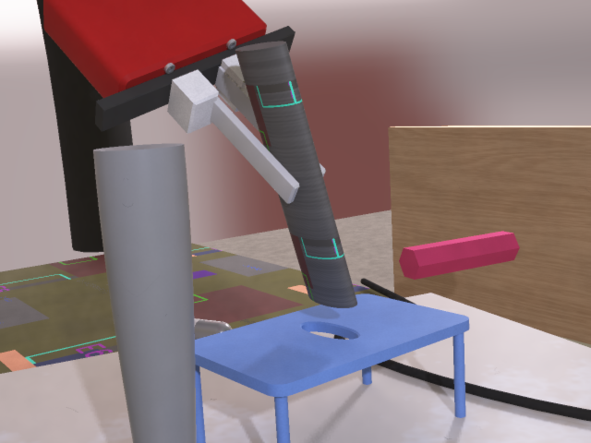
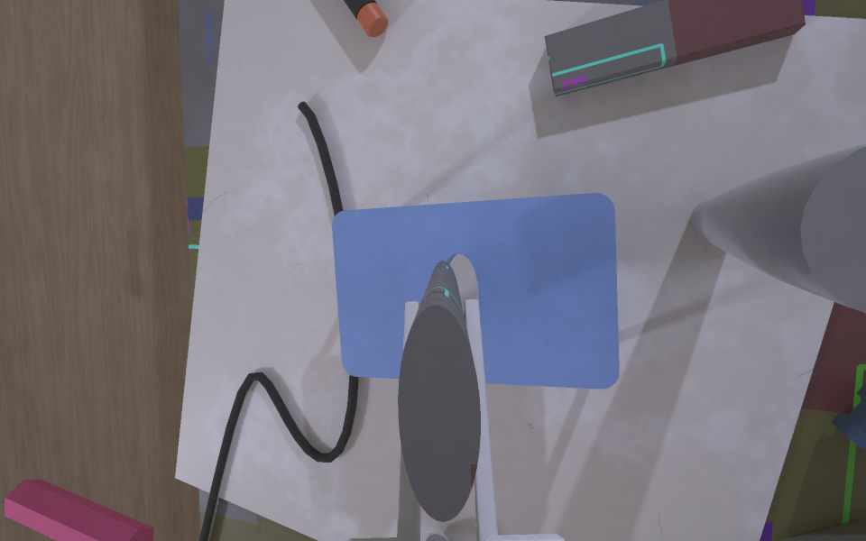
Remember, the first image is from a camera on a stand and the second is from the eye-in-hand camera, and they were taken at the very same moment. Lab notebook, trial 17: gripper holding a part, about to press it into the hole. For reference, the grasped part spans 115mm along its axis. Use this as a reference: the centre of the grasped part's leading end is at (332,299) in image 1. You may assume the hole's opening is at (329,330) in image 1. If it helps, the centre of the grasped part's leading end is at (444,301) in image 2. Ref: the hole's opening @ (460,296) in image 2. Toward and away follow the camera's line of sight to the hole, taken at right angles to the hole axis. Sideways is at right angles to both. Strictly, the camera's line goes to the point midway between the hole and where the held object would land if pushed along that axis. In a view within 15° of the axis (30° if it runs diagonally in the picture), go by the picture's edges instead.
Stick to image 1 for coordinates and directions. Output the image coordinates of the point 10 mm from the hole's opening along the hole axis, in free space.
(328,308)
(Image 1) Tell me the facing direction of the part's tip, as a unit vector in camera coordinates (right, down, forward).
[0.26, 0.90, 0.35]
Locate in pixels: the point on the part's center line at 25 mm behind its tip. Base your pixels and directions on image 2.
(443,311)
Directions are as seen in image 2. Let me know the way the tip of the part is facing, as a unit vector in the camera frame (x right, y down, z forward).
[0.02, -0.06, 1.00]
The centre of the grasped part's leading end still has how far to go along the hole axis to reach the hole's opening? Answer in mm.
13.8 mm
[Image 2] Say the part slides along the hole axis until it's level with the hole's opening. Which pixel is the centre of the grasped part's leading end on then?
(454,295)
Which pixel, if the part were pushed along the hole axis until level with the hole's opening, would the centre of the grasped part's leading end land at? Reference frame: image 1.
(333,329)
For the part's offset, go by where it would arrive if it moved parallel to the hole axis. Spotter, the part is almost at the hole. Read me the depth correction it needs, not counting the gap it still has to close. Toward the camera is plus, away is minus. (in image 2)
+1.9 mm
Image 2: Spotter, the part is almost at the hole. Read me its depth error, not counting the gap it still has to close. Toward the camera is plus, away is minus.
-1.9 mm
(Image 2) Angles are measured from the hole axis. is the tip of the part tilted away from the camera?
yes
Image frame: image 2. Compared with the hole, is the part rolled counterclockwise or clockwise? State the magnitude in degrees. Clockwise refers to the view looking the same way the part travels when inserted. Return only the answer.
1° clockwise
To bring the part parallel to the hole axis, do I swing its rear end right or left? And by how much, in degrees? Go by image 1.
12° right
